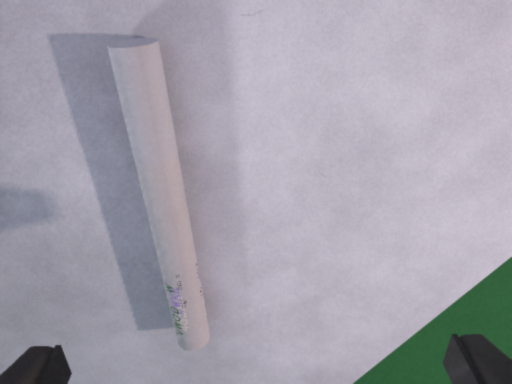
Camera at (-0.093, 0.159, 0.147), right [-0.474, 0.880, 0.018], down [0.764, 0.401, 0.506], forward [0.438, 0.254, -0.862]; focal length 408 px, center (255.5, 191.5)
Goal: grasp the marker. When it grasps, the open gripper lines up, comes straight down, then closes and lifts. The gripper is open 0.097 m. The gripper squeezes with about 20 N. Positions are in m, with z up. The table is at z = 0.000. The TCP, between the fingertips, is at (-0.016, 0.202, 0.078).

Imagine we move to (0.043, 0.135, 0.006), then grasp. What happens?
A finger hits the marker on the way in.

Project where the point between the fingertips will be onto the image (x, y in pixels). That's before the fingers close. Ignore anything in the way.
(49, 244)

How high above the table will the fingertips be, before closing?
0.006 m
